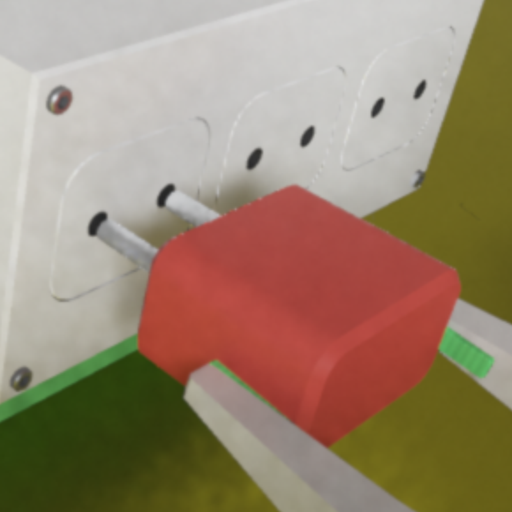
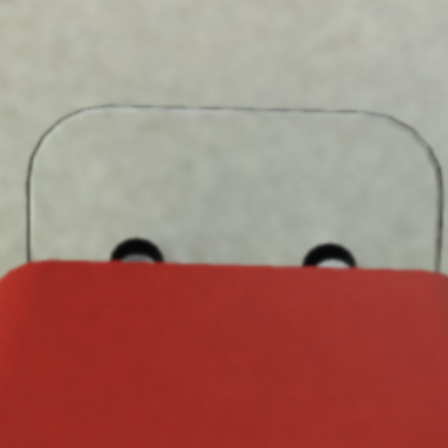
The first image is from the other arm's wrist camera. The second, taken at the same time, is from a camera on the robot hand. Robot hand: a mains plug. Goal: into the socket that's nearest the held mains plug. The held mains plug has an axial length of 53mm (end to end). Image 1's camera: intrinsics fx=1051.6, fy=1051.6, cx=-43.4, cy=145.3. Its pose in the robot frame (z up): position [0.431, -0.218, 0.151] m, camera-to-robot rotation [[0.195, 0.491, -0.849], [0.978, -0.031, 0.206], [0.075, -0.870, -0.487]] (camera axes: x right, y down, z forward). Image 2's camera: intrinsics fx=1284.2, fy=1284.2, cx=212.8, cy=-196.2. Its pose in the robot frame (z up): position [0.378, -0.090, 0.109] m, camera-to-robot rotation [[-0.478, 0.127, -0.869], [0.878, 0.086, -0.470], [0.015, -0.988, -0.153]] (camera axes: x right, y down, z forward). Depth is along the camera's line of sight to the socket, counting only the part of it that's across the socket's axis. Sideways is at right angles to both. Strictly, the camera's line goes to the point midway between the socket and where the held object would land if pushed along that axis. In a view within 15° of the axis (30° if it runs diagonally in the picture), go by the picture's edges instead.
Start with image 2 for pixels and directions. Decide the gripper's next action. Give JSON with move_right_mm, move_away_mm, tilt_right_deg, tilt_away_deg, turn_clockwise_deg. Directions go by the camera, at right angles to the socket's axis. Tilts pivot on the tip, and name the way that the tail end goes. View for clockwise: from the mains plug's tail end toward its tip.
{"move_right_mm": -0.2, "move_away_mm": -0.2, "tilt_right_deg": 0, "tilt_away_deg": 0, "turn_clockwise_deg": 0}
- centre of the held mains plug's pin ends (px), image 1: (138, 213)
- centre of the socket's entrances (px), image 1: (132, 209)
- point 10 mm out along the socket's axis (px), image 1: (172, 234)
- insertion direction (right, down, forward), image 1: [-0.62, -0.42, 0.66]
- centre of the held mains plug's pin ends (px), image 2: (235, 275)
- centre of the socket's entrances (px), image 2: (232, 266)
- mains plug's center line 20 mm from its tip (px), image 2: (232, 401)
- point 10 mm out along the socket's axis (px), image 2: (231, 322)
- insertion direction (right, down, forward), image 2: [0.03, -0.15, 0.99]
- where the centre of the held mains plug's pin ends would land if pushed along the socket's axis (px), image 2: (235, 268)
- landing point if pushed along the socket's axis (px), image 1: (133, 210)
